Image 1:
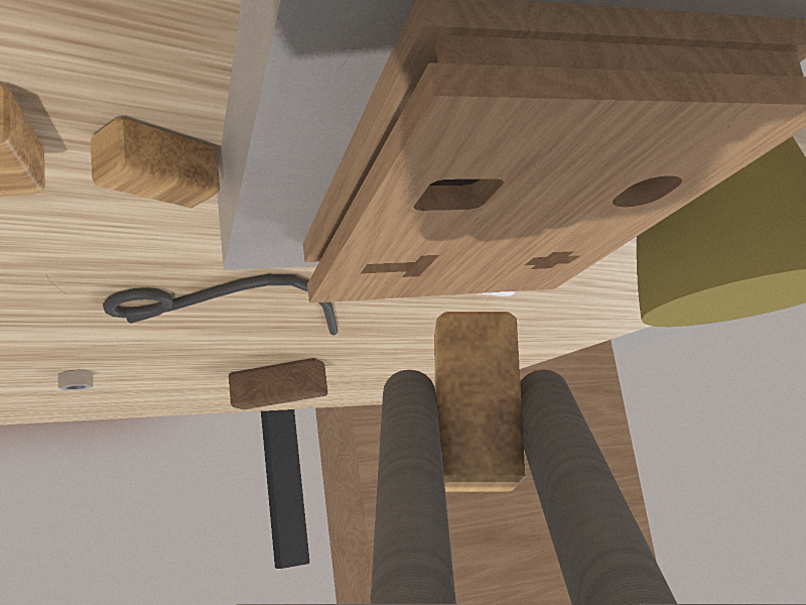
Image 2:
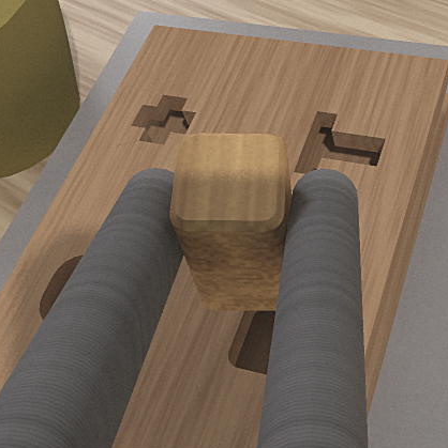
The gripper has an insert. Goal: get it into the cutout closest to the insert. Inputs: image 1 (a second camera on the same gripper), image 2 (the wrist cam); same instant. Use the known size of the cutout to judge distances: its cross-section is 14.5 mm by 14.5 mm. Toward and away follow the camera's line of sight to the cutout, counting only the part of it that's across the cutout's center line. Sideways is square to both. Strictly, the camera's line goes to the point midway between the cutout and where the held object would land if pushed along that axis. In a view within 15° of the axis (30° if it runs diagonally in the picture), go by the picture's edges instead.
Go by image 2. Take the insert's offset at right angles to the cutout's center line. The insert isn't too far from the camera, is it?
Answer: No, it isn't.
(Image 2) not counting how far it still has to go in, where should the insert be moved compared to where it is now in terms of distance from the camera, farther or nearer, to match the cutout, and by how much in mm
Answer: farther, 1 mm
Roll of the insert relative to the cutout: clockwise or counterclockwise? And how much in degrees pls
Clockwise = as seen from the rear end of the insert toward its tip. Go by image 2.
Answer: Counterclockwise, 16°
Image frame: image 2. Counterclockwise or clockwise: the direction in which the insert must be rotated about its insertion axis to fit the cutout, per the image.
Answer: clockwise
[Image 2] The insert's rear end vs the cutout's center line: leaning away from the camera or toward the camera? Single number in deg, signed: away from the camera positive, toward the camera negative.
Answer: -9
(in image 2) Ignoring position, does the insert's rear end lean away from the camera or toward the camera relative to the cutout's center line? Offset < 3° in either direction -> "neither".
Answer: Toward
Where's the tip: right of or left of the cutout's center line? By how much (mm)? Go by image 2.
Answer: Right, 1 mm
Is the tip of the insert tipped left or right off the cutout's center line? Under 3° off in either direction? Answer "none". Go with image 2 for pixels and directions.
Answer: Left
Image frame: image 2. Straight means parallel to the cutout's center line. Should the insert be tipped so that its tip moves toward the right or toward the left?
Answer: Its tip should move toward the right.
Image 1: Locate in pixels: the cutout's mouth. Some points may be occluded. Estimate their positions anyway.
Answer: (457, 195)
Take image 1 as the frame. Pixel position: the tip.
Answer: (474, 322)
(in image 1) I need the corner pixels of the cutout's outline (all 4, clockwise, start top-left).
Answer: (433, 179), (508, 178), (479, 209), (410, 210)
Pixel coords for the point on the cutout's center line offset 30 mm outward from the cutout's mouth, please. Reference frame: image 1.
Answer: (483, 351)
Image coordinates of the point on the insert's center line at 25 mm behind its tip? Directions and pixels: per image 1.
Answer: (478, 463)
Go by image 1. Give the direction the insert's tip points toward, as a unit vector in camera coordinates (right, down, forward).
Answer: [0.00, -0.94, 0.35]
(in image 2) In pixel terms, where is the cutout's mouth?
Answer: (275, 335)
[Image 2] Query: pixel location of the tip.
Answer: (249, 269)
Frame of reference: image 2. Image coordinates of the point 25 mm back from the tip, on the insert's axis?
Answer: (232, 191)
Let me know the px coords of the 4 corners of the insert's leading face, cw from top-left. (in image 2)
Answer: (213, 233), (290, 233), (287, 307), (206, 306)
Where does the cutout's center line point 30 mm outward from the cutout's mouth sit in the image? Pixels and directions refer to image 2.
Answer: (236, 248)
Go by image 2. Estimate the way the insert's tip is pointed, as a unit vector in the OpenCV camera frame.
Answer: [0.00, 0.53, 0.85]
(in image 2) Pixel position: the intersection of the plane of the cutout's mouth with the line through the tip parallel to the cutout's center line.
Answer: (280, 338)
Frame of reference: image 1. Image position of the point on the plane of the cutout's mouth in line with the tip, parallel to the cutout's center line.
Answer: (453, 194)
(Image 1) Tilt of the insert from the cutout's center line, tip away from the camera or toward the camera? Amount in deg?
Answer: Away, 7°
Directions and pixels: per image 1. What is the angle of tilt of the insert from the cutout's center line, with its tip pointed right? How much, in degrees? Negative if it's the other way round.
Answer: 7
